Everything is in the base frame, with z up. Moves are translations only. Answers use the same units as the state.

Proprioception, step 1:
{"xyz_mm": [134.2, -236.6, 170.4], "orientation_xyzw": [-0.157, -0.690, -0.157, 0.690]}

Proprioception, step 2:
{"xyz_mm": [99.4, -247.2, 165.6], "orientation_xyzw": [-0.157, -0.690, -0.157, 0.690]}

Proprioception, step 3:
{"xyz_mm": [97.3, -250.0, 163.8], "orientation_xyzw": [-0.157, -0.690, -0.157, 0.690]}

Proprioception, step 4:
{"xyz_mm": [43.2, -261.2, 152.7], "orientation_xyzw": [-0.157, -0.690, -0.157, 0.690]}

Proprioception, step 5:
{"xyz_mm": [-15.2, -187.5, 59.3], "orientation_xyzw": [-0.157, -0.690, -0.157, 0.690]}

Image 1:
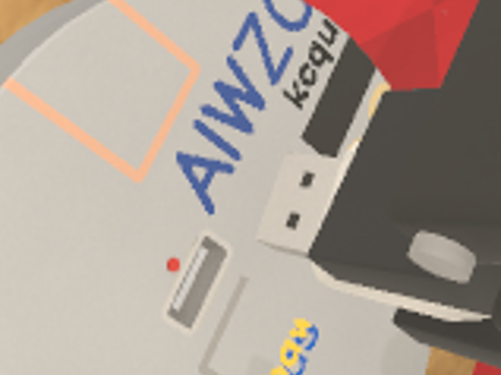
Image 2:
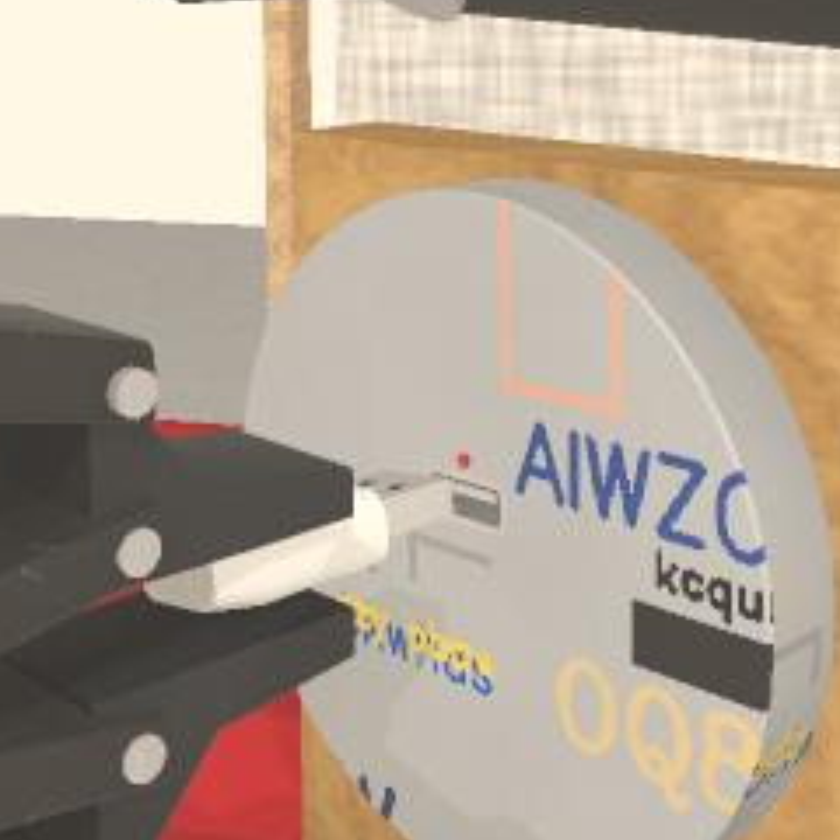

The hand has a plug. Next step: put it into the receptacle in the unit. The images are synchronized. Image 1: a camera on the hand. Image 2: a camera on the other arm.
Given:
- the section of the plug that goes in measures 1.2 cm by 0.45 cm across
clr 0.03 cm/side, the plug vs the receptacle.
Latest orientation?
[-0.157, -0.690, -0.157, 0.690]
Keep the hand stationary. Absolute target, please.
[-15.2, -187.5, 59.3]
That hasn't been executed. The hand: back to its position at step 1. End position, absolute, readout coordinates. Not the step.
[134.2, -236.6, 170.4]
